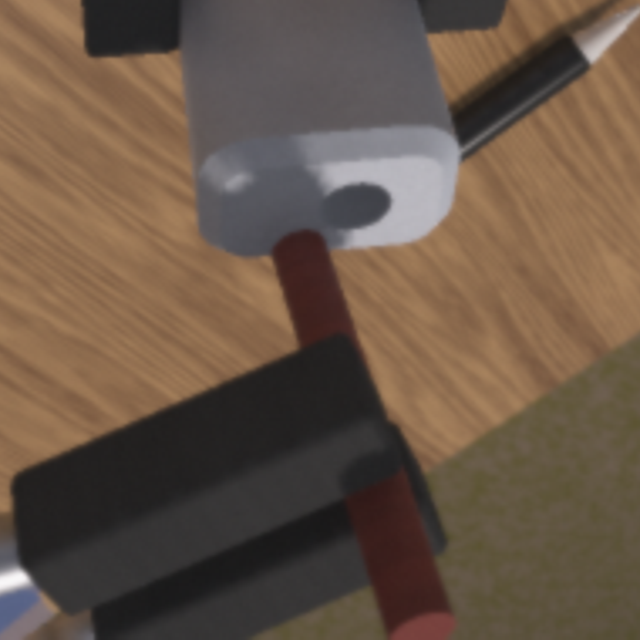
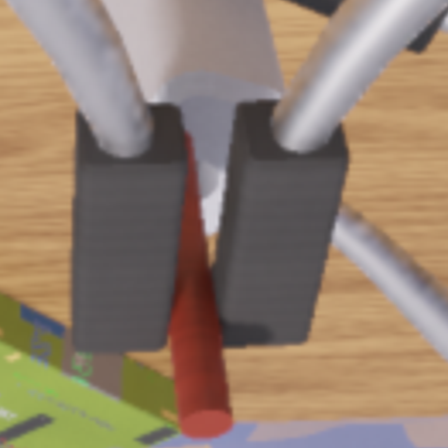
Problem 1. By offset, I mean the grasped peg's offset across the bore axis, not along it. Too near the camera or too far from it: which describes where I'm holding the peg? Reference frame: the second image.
Too near the camera.
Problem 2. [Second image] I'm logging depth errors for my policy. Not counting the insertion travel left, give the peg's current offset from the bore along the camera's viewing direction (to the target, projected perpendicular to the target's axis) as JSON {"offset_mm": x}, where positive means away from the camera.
{"offset_mm": -6}
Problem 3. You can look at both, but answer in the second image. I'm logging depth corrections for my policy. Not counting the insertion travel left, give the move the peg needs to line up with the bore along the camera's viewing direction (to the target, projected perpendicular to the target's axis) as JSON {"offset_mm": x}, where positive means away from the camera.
{"offset_mm": 6}
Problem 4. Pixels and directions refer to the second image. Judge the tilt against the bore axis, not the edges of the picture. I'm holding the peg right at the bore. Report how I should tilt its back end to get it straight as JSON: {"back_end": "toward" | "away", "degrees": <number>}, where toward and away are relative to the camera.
{"back_end": "toward", "degrees": 7}
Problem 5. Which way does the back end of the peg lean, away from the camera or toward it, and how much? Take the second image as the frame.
Away from the camera, 7 degrees.
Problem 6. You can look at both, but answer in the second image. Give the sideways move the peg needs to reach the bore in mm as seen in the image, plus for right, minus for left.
+1 mm
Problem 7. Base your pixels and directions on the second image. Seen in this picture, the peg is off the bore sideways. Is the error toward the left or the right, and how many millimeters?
Toward the left, 1 mm
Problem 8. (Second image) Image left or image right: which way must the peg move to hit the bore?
Image right
